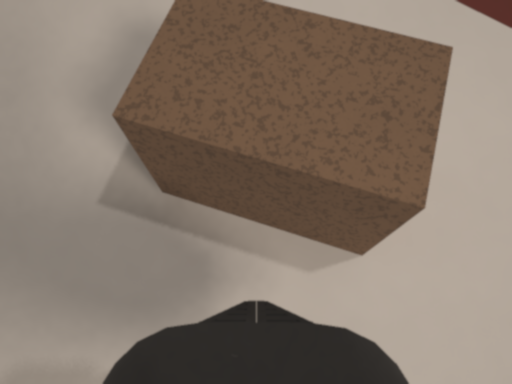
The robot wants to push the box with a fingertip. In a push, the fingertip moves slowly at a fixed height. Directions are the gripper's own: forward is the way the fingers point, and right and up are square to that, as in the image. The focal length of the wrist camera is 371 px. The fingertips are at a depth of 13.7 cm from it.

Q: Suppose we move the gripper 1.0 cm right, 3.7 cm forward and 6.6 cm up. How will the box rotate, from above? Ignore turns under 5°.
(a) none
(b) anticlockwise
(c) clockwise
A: a
